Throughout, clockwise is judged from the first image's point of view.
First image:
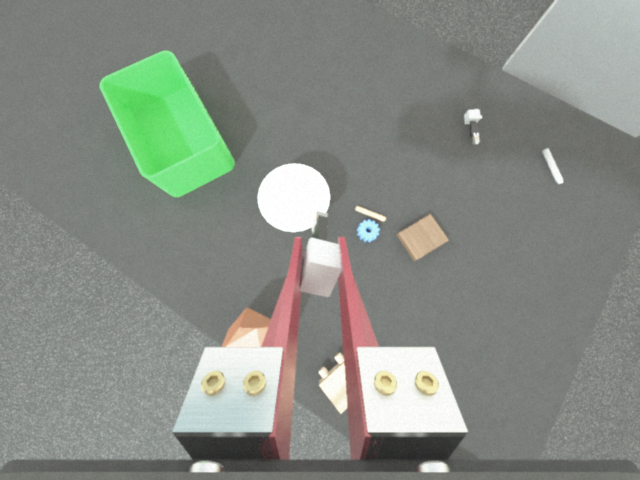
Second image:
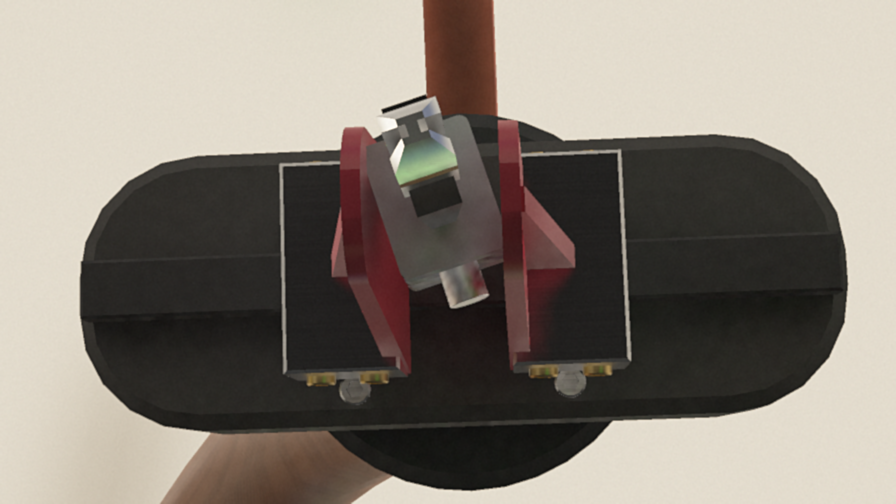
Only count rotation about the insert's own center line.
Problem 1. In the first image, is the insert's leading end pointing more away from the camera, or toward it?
Away
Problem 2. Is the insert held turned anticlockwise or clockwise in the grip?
Clockwise
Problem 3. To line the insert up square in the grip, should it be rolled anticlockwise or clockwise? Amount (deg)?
16.6 deg anticlockwise
